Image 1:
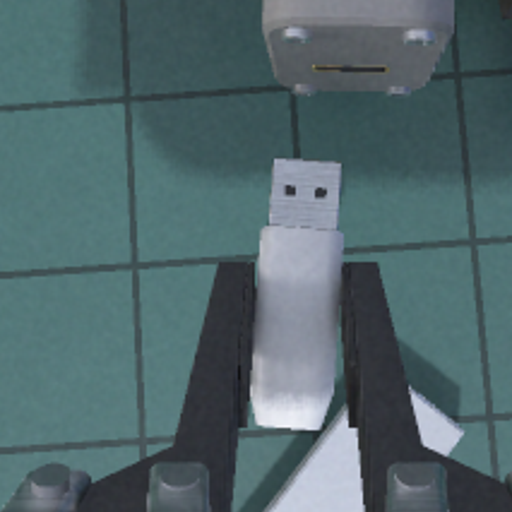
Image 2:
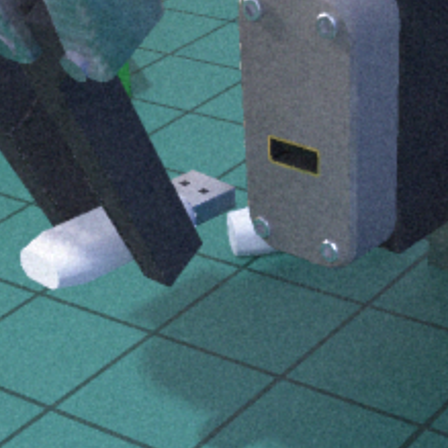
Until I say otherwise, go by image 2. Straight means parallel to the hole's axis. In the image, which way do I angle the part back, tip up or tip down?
Tip up

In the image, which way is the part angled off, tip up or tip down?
Tip down

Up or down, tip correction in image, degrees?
Up 3°

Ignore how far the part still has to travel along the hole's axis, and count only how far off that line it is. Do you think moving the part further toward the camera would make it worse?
No
